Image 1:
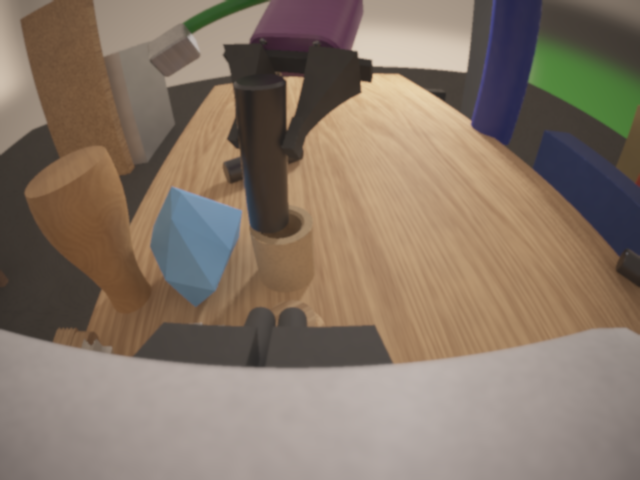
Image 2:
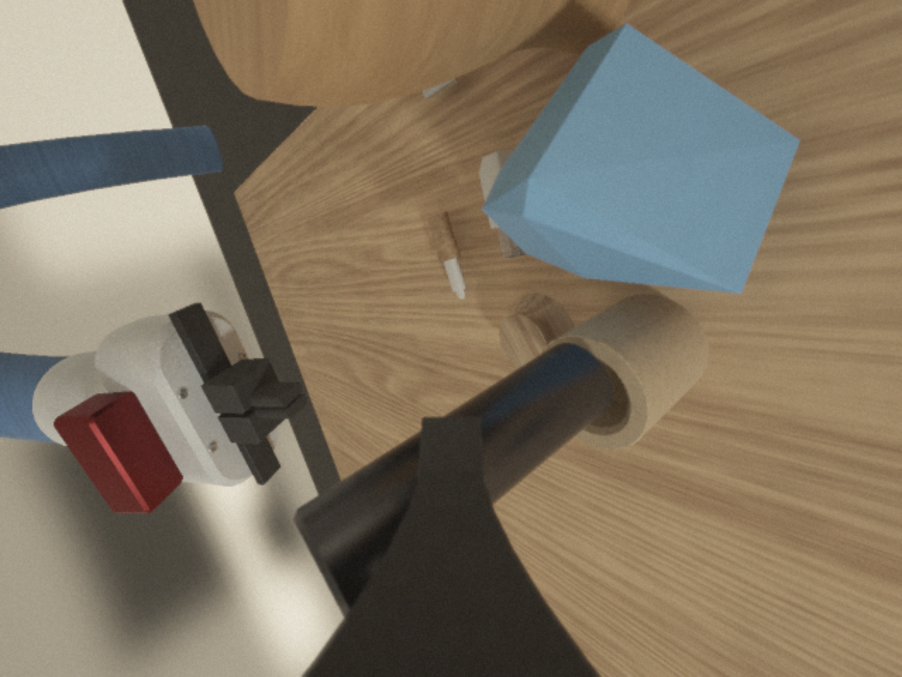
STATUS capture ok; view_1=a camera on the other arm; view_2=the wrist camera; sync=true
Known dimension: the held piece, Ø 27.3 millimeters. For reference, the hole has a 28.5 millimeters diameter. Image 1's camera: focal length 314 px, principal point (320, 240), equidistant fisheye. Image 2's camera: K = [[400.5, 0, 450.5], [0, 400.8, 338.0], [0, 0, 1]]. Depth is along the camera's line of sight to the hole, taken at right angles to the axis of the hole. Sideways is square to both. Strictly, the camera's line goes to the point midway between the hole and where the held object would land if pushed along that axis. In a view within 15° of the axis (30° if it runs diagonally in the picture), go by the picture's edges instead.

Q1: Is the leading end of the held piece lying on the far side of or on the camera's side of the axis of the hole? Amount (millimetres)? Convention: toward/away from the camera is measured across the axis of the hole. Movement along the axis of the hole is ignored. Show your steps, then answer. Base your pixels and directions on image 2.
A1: Image 2: leading end at (579, 377), hole at (586, 393)
Image 1: leading end at (269, 221), hole at (280, 223)
Let g be the gap along the axis, d the offset away from image 2's camera, and s the offset downward in image 2
s ≈ -5.8 mm
In image 2 it looks -2.0 mm out along the axis: 0.7 g + 0.71 d + 0.02 s = -2.0
In image 1 it looks 2.2 mm out along the axis: 0.79 g - 0.49 d + 0.37 s = 2.2
Solving: g = 2.4 mm, d = -5.0 mm
Answer: 5.0 mm to the camera's side
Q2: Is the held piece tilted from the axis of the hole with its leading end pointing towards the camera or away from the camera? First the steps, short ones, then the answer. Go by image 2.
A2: If it were straight, the held piece would be seen about 44° from end-on
It's seen about 49° from end-on
Its back end leans 49 - 44 = 5° away from the camera, so its leading end points towards the camera
Answer: towards
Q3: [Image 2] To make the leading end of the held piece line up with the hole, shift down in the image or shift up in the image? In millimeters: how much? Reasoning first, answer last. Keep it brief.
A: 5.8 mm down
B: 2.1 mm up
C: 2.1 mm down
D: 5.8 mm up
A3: Leading end at (579, 377), hole at (586, 393)
Gap along the axis ≈ 2.4 mm
Pushed straight in, it lands at (583, 374)
Its miss has a component of 17.2 px up in the image
Scale that way ≈ 2.99 px/mm
Offset = 17.2 / 2.99 = 5.8 mm
Answer: A
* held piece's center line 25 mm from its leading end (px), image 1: (266, 191)
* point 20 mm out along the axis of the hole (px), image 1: (277, 198)
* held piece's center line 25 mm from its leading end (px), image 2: (530, 413)
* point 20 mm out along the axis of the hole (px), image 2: (551, 420)
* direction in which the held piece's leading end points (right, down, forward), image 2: [0.78, -0.40, 0.49]
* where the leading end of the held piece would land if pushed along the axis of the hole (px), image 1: (269, 224)
